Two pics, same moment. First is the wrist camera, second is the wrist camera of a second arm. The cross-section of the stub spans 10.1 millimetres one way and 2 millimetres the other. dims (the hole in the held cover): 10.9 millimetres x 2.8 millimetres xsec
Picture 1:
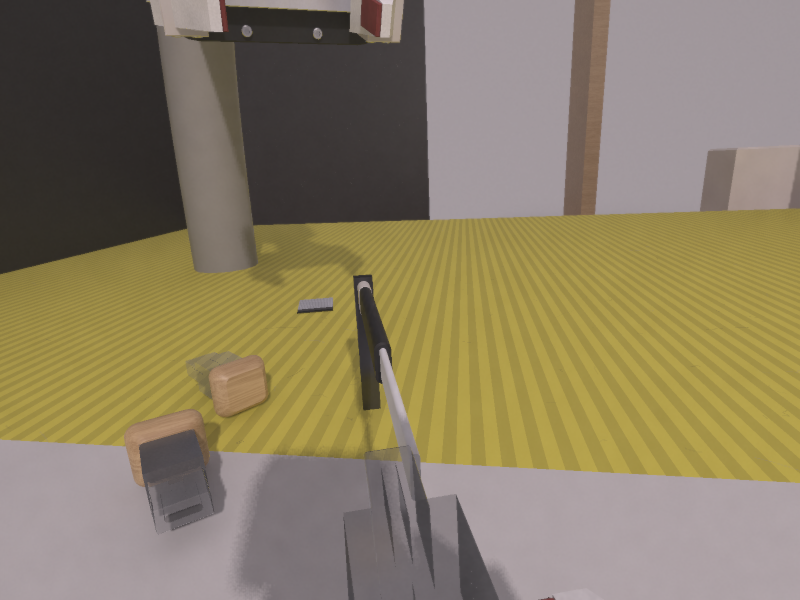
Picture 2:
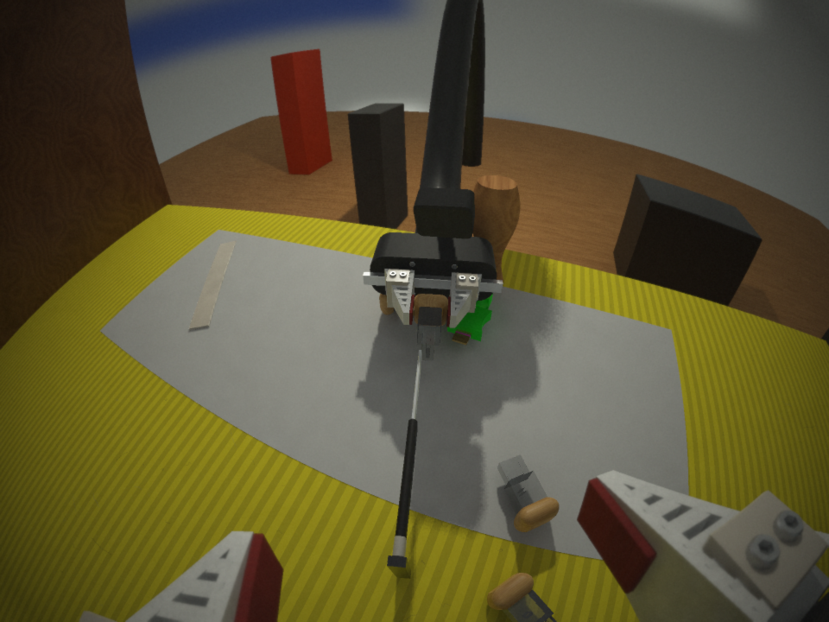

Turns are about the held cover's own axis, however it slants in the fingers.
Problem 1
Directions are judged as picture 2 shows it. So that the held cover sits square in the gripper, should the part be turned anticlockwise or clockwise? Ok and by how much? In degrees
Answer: 0.0°
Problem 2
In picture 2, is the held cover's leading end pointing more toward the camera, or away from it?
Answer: toward
